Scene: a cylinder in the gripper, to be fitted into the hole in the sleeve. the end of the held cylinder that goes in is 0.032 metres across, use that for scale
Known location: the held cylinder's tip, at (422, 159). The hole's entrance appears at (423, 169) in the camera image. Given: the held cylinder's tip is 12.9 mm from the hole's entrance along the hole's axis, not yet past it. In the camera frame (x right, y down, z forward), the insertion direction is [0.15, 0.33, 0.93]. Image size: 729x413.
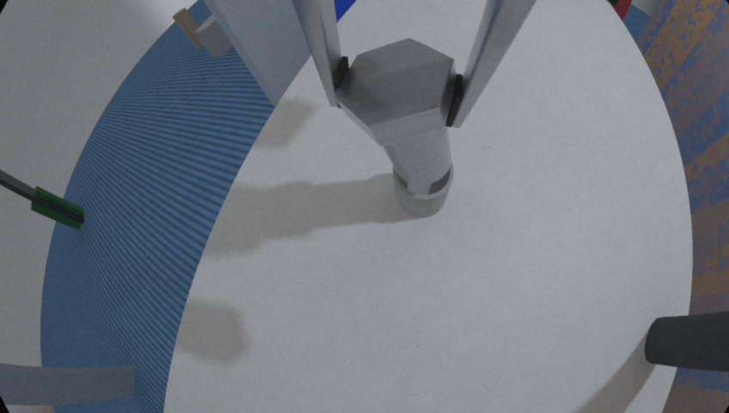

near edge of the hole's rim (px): (420, 194)
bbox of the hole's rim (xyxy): [396, 146, 450, 194]
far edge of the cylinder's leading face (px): (424, 138)
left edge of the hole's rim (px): (396, 166)
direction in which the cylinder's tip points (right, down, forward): [0.34, 0.31, 0.89]
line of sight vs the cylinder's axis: 29.1°
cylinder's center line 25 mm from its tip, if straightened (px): (424, 133)
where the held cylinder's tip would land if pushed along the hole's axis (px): (422, 170)
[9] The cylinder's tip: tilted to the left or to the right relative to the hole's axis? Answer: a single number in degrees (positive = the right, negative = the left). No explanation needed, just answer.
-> +11.0
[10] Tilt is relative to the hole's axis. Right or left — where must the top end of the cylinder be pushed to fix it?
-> It must be pushed to the right.
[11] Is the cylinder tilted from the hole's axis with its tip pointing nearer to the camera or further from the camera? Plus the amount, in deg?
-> 2.4° further
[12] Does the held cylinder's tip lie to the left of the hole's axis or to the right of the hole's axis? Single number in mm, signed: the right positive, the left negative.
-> -1
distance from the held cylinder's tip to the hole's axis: 1 mm
